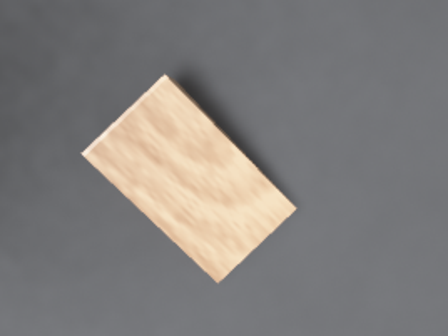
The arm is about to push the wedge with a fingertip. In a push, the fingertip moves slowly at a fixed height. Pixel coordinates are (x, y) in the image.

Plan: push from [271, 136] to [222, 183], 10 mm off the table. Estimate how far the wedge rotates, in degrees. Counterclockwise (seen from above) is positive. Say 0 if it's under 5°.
-28
